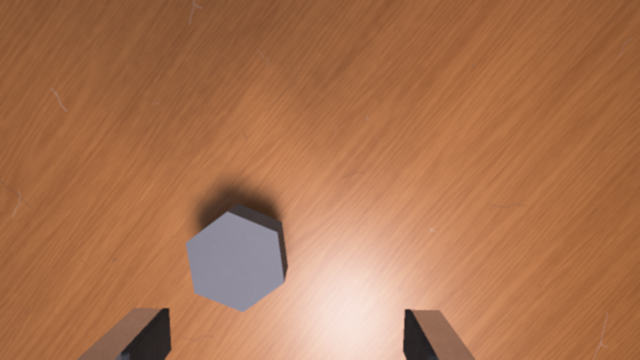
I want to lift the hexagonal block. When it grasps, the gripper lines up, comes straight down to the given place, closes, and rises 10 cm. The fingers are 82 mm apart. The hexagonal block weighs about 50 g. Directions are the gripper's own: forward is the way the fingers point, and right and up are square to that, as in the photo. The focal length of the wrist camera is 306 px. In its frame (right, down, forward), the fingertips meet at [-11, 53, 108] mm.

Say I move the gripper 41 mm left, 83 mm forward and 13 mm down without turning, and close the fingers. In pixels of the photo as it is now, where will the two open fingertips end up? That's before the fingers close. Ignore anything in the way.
[168, 267] and [299, 268]

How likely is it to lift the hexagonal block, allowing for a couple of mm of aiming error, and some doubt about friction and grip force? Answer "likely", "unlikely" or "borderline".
likely

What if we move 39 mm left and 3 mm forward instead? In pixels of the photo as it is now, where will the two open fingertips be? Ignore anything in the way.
[67, 323] and [294, 324]

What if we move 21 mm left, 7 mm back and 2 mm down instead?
[98, 347] and [346, 348]
